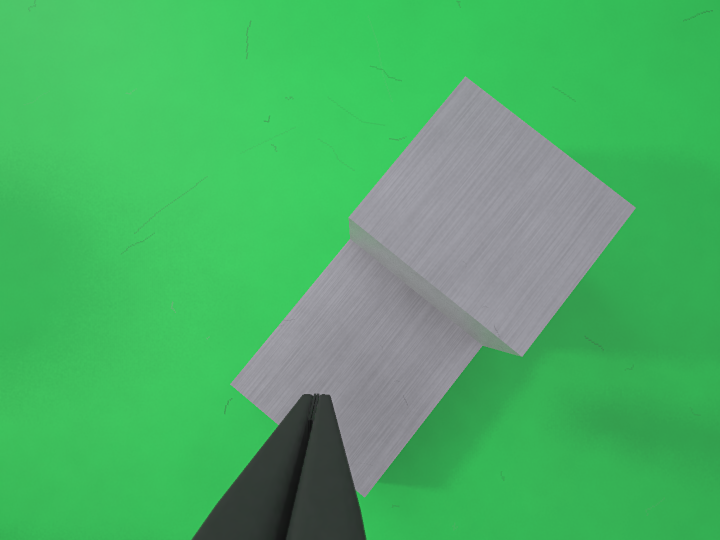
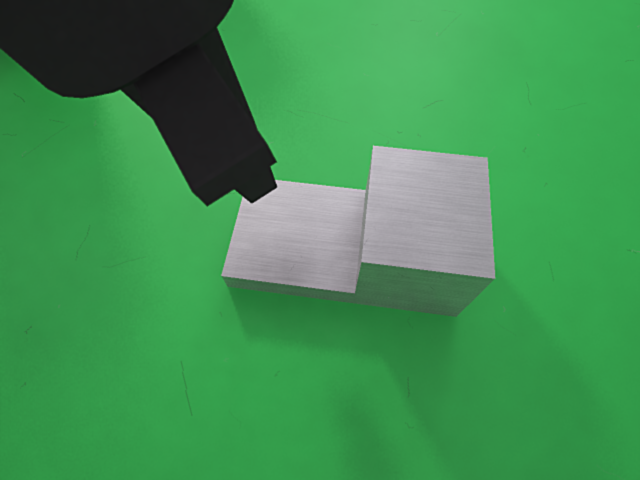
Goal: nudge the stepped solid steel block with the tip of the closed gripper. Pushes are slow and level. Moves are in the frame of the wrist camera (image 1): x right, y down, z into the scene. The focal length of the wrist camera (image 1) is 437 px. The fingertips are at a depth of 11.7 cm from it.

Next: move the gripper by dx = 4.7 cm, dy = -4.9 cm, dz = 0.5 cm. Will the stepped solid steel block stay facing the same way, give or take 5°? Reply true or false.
true

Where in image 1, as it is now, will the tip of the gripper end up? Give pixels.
(486, 234)
